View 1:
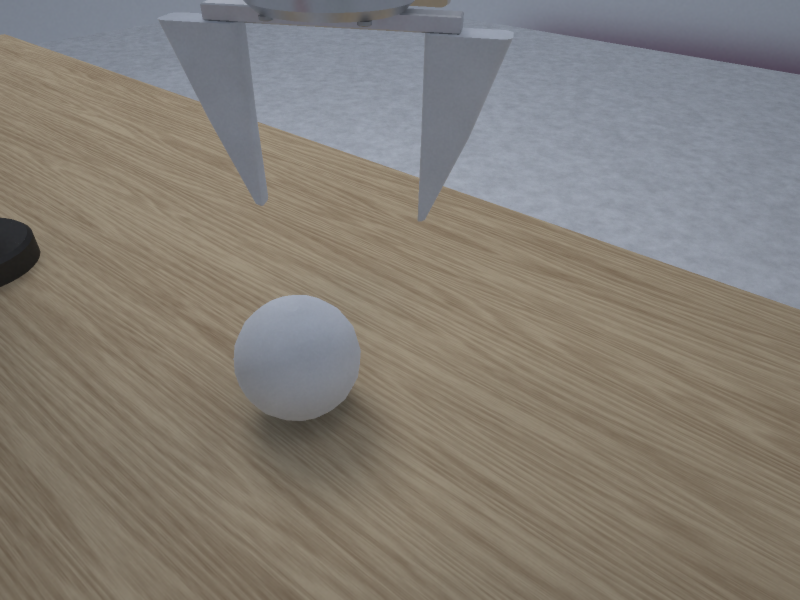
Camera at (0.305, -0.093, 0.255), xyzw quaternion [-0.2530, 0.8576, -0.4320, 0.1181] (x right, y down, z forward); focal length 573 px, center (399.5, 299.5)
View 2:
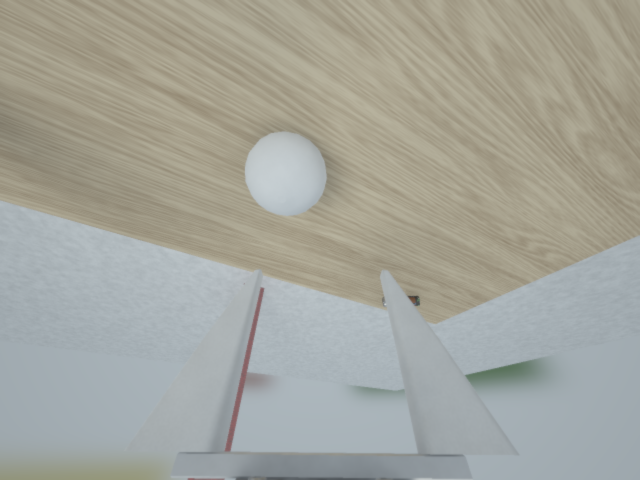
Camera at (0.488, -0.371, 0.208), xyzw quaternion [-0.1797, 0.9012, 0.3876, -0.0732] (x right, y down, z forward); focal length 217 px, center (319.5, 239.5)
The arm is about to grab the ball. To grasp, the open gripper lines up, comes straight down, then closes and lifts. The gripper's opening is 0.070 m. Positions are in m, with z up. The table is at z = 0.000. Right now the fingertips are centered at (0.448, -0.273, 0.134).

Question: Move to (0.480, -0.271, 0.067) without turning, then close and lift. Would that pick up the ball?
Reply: No

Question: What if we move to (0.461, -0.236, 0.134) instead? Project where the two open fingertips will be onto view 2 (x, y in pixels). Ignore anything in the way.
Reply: (231, 296) and (333, 297)

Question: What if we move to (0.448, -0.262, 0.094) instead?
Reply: (269, 236) and (362, 236)
